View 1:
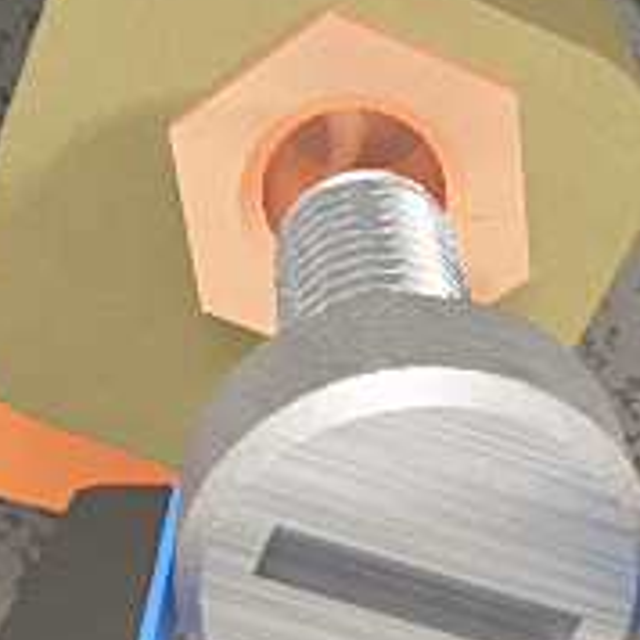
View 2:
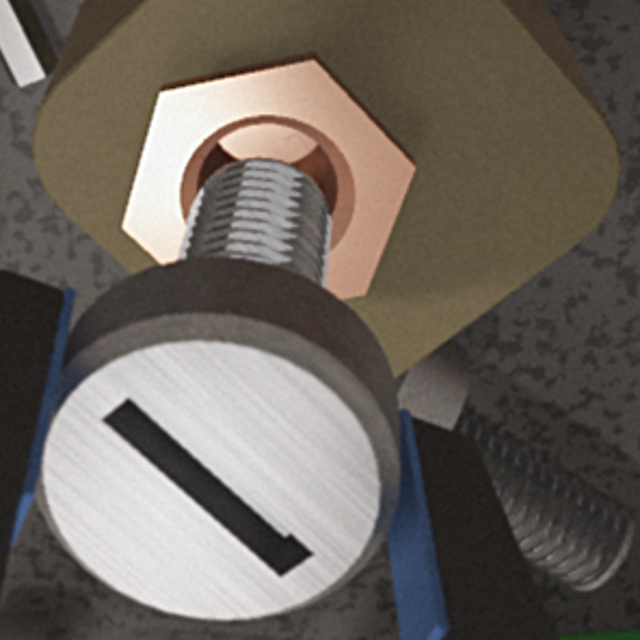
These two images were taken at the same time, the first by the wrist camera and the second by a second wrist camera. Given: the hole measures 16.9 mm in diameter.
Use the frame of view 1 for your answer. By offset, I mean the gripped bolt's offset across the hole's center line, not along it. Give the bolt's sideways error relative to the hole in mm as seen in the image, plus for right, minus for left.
+1 mm

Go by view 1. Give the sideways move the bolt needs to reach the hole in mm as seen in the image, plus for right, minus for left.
-1 mm

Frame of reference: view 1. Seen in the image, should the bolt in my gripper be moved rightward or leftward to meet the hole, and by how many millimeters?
Leftward, 1 mm

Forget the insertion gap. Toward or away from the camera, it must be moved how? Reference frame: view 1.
Toward the camera

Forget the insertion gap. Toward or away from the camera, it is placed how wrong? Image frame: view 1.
Too far away from the camera

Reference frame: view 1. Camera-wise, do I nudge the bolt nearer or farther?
nearer

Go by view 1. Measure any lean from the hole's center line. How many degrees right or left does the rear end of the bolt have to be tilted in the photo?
4° left.

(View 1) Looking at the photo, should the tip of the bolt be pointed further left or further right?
It should be pointed further right.
